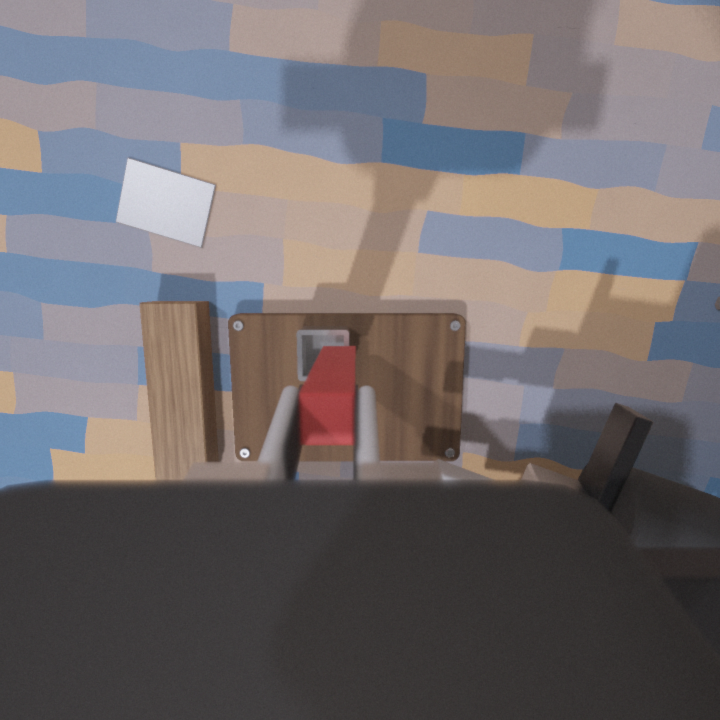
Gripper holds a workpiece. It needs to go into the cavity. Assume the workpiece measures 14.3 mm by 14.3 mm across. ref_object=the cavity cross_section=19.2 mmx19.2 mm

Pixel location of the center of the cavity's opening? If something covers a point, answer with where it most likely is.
(323, 355)
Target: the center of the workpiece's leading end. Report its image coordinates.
(339, 361)
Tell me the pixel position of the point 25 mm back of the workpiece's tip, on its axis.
(337, 373)
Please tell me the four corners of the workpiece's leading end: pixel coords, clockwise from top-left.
(325, 347), (353, 347), (354, 375), (325, 375)
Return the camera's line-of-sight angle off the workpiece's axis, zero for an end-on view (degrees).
11
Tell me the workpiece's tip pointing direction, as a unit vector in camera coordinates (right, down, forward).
[-0.01, -0.18, 0.98]
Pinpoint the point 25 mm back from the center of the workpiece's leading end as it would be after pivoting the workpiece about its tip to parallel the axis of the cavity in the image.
(336, 373)
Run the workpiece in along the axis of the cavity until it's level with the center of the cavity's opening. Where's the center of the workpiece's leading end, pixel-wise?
(339, 360)
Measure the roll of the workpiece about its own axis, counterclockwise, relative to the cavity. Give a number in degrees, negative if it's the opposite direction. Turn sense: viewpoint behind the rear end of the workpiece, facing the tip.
0
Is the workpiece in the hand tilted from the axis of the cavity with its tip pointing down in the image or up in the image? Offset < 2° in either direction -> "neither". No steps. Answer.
neither
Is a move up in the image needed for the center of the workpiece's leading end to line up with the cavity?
Yes
